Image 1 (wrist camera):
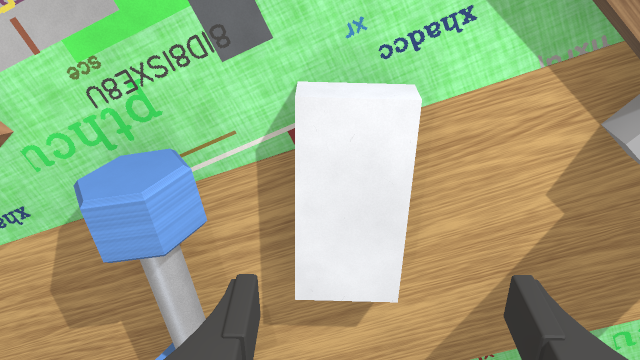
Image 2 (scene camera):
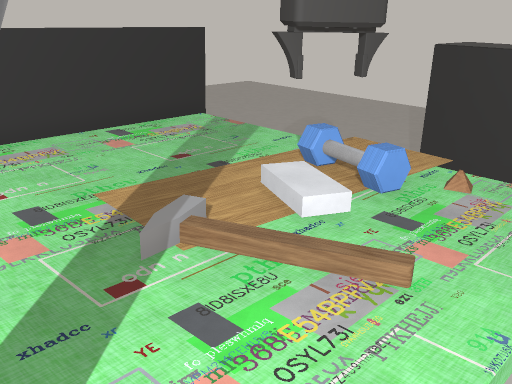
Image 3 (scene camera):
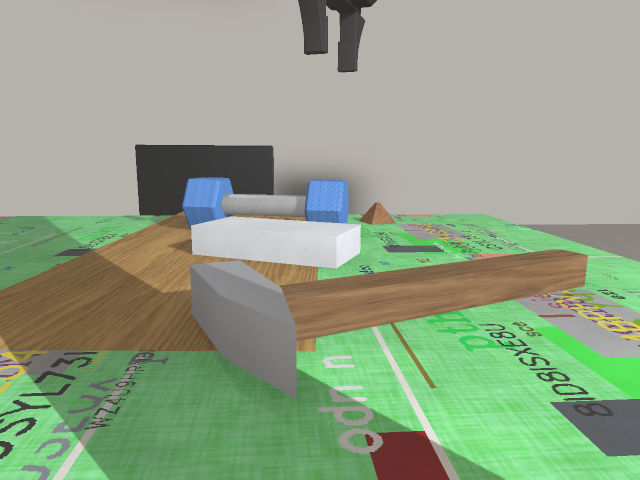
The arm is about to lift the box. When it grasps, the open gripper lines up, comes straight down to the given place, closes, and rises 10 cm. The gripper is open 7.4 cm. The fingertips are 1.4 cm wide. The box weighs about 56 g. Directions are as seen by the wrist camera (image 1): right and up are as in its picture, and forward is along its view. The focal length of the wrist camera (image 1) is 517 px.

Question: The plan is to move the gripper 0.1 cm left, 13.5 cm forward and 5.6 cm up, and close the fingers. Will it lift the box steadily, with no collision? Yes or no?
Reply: Yes

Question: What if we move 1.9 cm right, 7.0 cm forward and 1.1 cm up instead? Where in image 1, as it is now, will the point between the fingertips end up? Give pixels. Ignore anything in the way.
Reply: (405, 234)

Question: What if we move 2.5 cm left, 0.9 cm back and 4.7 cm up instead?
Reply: (299, 136)
